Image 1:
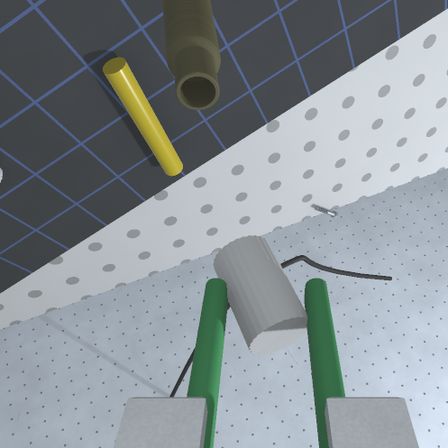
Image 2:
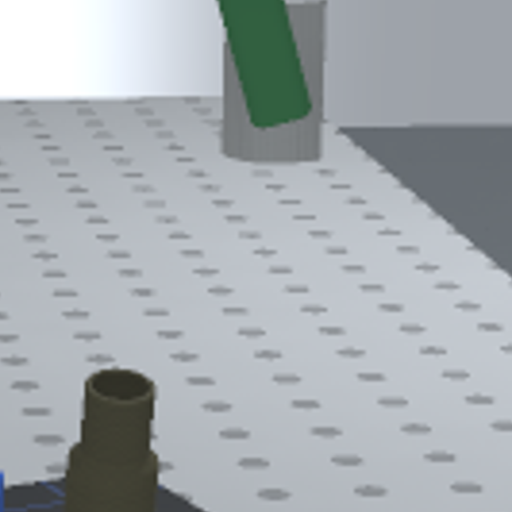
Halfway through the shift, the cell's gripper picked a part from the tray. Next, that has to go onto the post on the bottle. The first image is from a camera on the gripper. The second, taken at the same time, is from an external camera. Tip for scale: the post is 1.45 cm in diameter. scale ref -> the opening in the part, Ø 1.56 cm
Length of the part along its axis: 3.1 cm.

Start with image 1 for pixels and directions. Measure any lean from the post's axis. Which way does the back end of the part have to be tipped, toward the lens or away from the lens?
Away from the lens

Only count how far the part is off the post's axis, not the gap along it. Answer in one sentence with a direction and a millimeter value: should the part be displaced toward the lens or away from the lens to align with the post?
It should be displaced 27 mm toward the lens.

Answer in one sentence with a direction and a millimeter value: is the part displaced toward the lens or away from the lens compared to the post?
It is displaced 27 mm away from the lens.

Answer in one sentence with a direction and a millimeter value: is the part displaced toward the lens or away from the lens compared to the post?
It is displaced 27 mm away from the lens.

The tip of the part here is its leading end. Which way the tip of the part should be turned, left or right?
It should be turned to the right.

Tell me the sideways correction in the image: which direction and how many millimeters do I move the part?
Left, 7 mm

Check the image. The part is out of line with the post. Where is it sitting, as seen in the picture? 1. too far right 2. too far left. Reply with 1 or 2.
1

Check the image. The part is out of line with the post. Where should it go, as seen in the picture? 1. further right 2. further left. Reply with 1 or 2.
2
